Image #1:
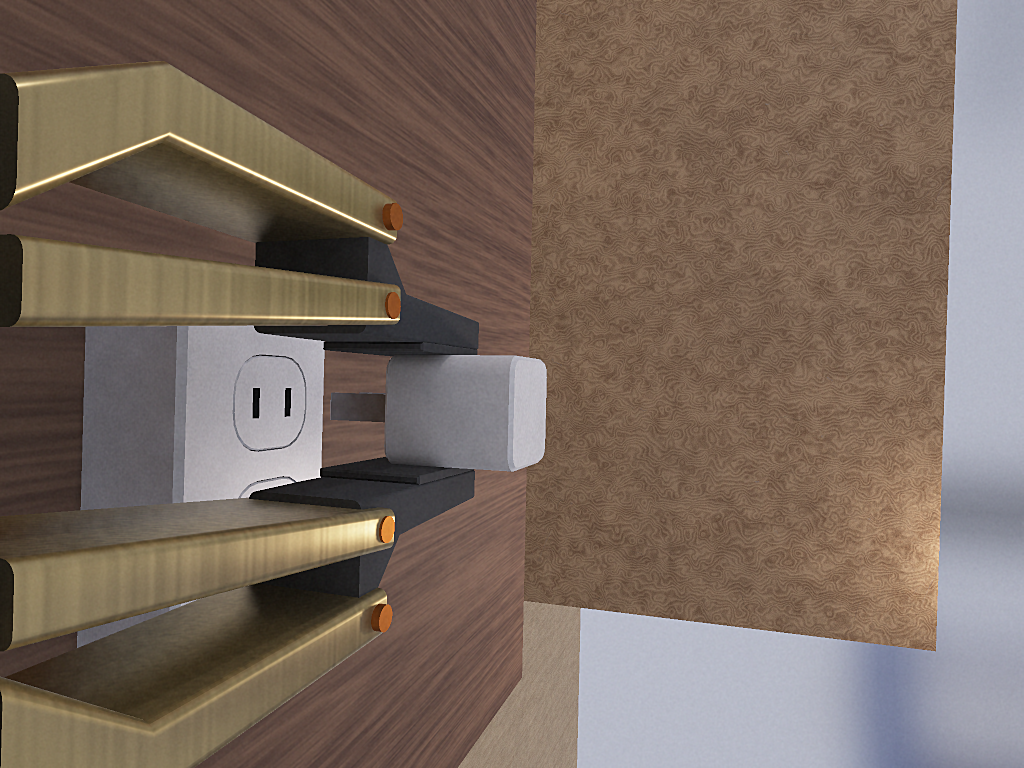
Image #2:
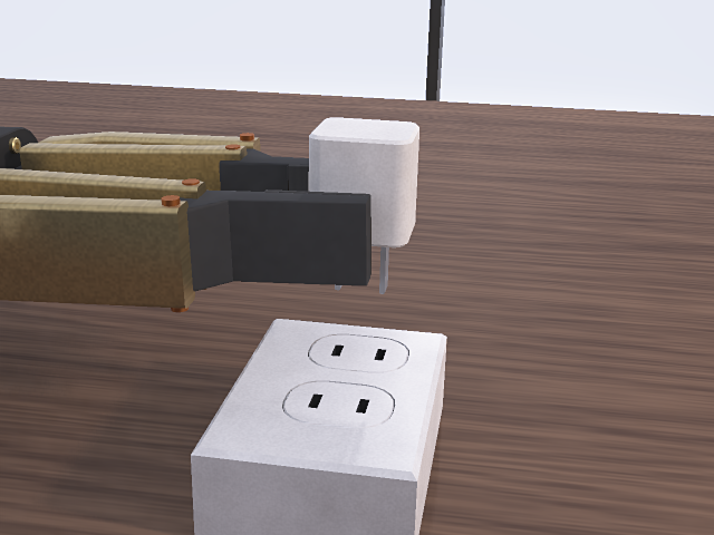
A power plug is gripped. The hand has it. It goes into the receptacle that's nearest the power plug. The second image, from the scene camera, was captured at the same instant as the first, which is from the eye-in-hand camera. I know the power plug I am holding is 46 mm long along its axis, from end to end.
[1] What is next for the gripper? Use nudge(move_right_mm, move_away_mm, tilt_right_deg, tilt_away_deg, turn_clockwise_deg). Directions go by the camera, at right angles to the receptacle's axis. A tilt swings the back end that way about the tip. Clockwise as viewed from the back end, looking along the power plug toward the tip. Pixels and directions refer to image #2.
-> nudge(-0.3, 0.0, 0, 0, 0)
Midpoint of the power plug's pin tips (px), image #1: [345, 405]
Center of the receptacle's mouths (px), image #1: [272, 402]
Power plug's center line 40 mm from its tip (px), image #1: [504, 411]
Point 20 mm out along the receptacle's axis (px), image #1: [343, 405]
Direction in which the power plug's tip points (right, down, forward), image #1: [-0.95, -0.02, 0.30]
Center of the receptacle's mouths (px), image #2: [358, 352]
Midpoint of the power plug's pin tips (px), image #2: [361, 288]
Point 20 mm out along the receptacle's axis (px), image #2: [360, 289]
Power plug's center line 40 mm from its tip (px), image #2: [365, 151]
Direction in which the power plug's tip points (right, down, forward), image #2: [-0.02, 0.93, 0.36]
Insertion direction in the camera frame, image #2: [-0.02, 0.93, 0.37]
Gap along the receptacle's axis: 20 mm
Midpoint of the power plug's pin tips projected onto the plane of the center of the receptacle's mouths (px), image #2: [359, 352]
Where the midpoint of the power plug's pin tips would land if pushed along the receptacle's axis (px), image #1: [273, 402]
